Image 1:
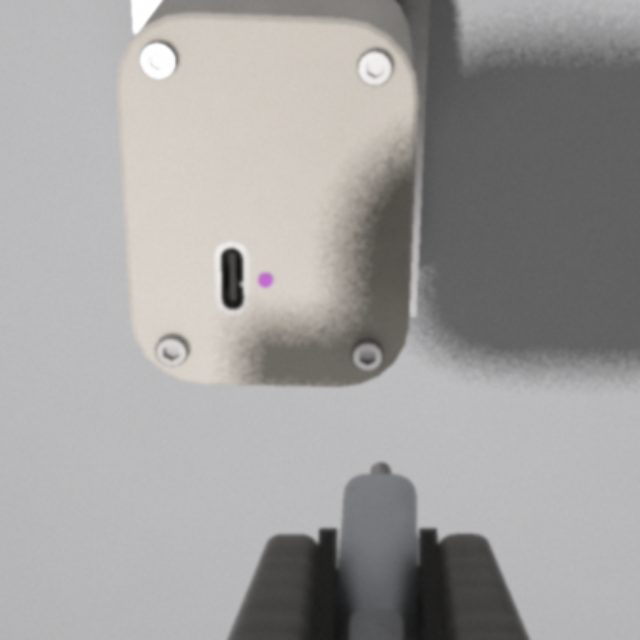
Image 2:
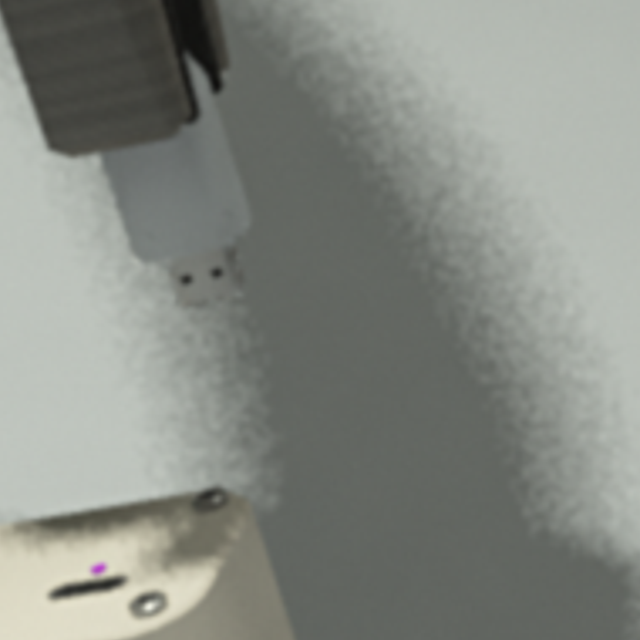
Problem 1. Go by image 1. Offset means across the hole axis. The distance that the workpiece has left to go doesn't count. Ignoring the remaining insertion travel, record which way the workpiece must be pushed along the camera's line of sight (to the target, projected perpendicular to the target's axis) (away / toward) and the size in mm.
Toward, 15.8 mm
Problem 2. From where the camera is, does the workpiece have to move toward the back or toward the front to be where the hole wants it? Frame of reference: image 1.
front
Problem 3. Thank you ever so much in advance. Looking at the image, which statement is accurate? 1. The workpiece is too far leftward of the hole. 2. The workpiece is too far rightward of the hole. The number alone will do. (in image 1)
2
